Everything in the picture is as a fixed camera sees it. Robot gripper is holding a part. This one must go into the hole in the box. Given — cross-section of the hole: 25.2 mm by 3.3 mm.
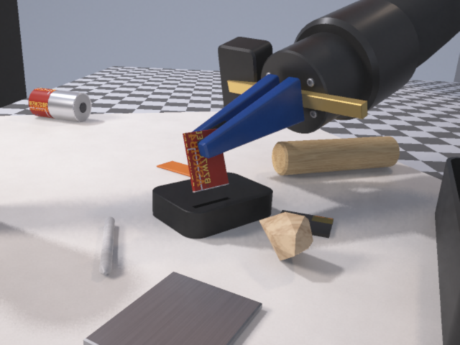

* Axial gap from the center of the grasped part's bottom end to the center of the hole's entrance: 0.009 m
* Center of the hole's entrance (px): (211, 202)
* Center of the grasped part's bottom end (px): (211, 188)
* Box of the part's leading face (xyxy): [192, 184, 228, 192]
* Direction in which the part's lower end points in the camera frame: [0.17, 0.98, 0.05]
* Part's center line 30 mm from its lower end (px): (201, 134)
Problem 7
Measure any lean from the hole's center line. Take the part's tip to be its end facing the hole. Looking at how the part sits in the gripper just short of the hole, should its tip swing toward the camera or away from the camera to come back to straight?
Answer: Its tip should swing 16° away from the camera.
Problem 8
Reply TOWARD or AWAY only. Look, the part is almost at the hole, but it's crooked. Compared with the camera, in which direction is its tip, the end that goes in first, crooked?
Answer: TOWARD
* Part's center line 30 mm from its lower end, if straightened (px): (213, 135)
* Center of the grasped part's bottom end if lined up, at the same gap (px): (212, 187)
